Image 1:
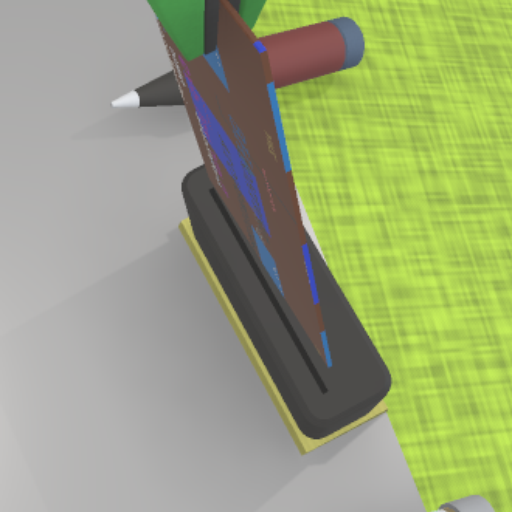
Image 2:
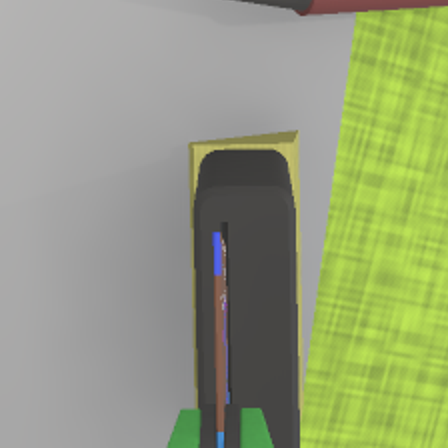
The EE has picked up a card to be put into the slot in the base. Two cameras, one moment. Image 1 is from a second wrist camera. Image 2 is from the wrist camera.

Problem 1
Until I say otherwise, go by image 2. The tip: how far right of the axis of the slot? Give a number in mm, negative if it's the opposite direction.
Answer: 0.0

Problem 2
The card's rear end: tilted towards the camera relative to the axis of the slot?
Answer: Yes

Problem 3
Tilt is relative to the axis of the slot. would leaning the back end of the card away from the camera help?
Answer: yes
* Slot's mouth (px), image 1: [266, 286]
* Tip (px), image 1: [265, 264]
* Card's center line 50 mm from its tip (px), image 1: [221, 108]
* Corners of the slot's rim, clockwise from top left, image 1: [210, 193], [215, 190], [326, 387], [320, 390]
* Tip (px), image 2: [226, 389]
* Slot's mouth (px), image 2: [227, 349]
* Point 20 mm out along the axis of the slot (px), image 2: [226, 390]
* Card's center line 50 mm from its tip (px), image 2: [223, 421]
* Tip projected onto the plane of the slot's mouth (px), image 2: [227, 349]
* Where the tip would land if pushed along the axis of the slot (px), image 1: [266, 286]
